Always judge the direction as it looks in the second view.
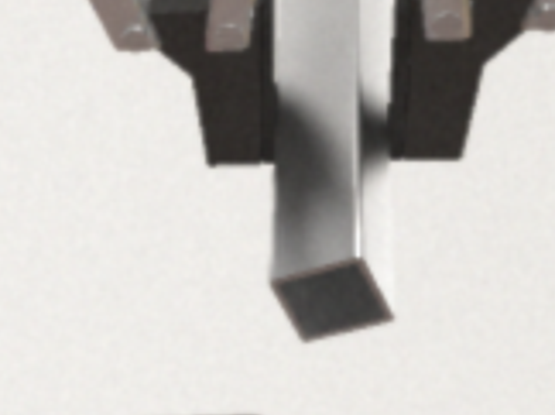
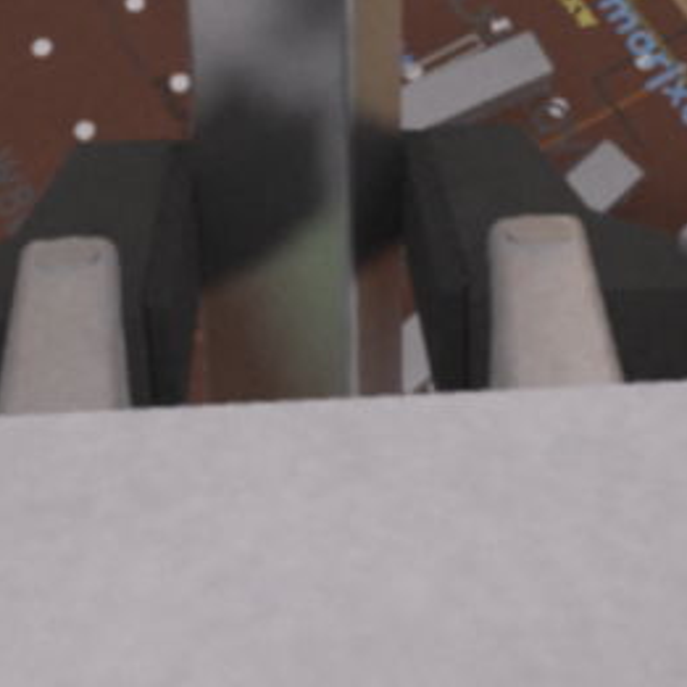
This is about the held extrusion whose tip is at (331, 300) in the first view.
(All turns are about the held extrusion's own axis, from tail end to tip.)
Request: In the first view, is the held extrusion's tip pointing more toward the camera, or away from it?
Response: Toward
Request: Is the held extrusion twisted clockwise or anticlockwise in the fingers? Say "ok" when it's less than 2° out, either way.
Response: Clockwise
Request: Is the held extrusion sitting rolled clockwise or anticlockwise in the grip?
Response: Clockwise
